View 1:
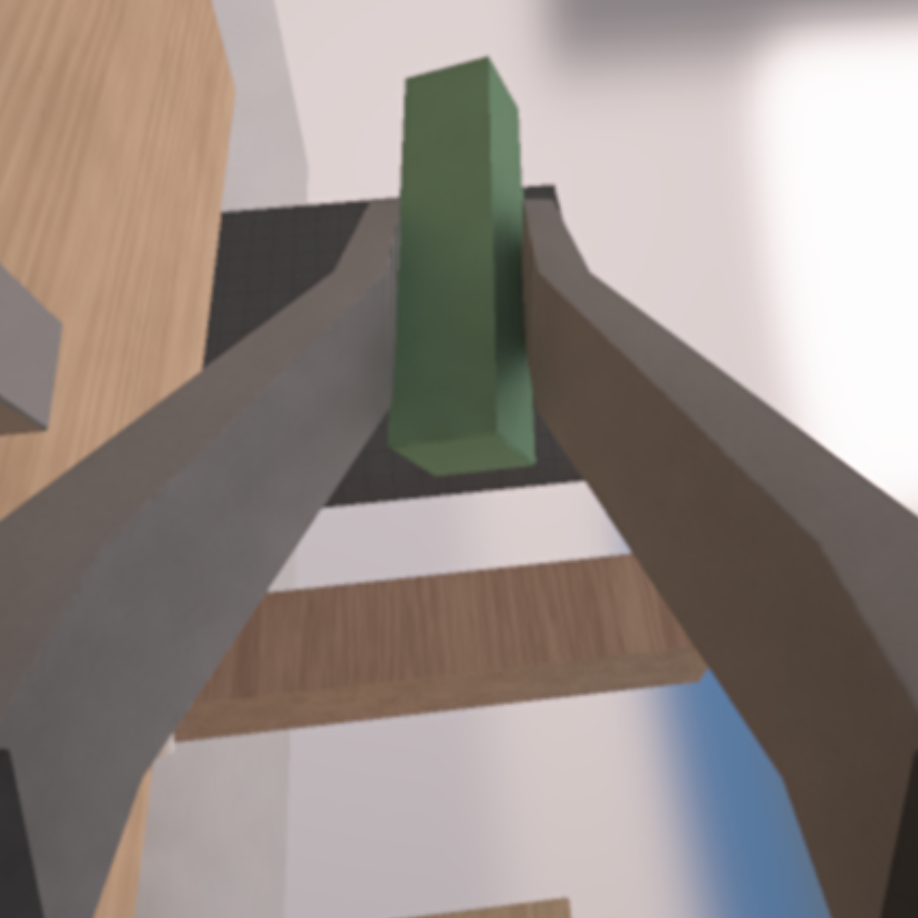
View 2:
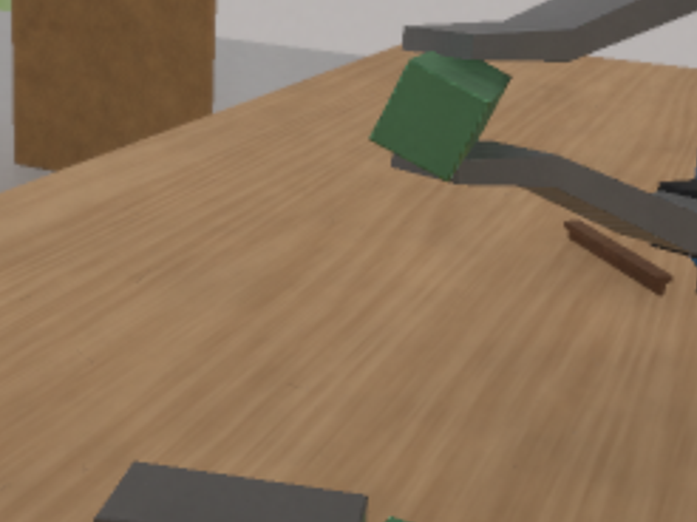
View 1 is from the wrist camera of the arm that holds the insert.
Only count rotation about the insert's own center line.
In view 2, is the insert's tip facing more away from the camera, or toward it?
toward
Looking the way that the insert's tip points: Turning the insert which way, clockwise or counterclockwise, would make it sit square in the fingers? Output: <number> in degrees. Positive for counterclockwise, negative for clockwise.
-22
